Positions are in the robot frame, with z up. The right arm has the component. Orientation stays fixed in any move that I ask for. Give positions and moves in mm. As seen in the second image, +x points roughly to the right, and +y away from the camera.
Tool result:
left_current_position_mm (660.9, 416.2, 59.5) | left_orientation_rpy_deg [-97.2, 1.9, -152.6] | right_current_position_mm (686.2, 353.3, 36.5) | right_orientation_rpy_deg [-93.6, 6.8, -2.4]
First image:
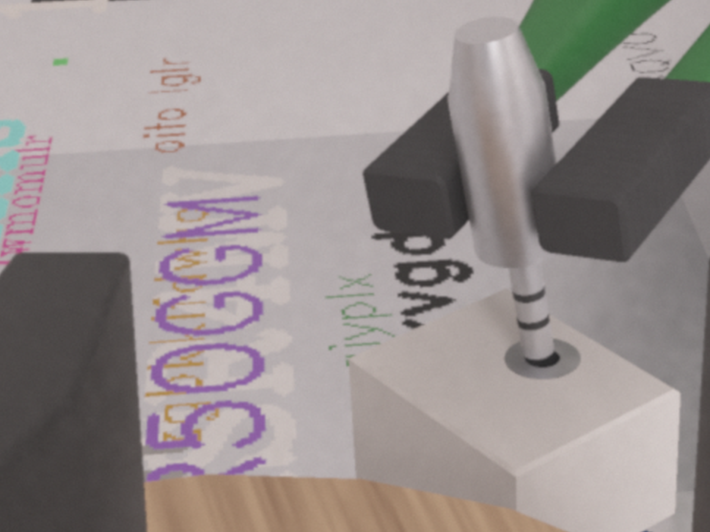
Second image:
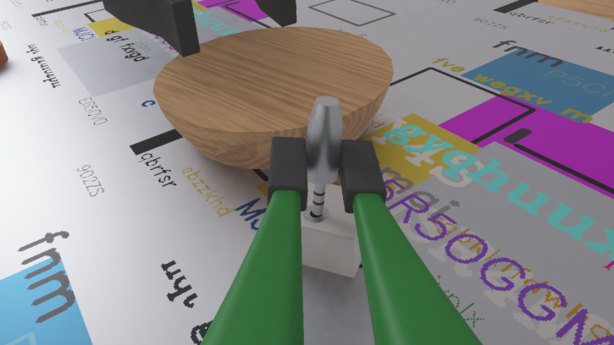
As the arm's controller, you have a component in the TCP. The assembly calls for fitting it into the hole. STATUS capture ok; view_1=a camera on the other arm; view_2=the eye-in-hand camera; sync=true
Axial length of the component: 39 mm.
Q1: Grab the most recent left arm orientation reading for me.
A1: [-97.2, 1.9, -152.6]
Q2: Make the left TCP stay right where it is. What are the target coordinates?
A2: (660.9, 416.2, 59.5)
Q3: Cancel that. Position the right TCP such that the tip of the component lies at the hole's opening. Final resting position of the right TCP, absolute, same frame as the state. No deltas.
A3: (685.7, 353.5, 36.2)
